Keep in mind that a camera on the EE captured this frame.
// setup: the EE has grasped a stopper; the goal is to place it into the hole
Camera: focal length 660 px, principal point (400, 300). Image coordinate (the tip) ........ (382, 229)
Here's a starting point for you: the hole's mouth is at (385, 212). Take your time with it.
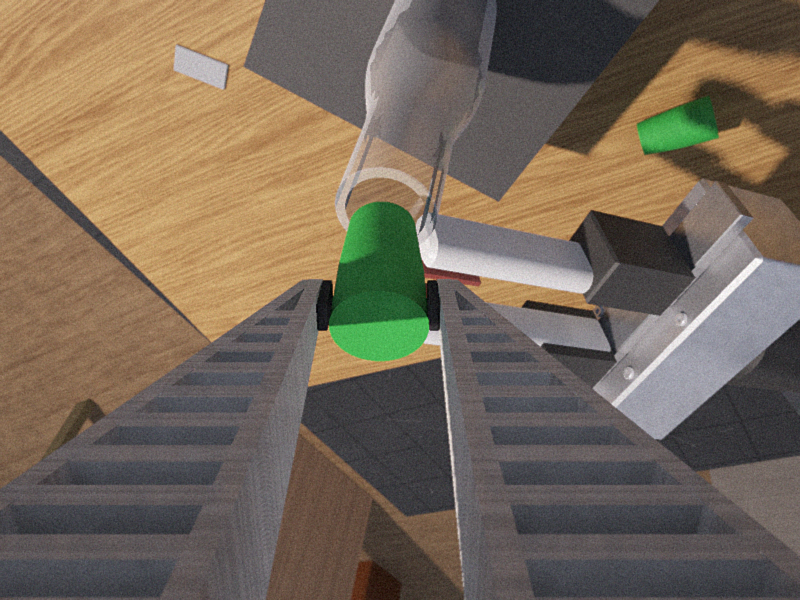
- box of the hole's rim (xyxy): [345, 177, 426, 244]
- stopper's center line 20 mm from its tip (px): (380, 278)
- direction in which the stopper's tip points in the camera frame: [0.00, -0.68, 0.73]
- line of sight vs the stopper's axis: 37°
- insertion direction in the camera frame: [0.17, -0.70, 0.69]
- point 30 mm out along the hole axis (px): (362, 288)
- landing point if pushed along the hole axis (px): (385, 217)
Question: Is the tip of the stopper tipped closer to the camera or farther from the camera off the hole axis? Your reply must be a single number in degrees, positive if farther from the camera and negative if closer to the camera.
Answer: 4
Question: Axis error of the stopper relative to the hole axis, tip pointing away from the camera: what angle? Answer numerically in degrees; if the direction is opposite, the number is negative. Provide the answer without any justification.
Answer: 4
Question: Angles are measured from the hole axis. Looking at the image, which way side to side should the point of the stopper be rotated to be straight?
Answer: Right
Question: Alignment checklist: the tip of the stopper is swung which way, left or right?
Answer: left
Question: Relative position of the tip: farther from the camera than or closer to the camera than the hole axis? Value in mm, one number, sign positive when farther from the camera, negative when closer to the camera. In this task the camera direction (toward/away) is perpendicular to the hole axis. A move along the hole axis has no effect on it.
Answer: 1.7
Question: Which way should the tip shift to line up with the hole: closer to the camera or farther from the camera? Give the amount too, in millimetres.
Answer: 1.7 mm closer
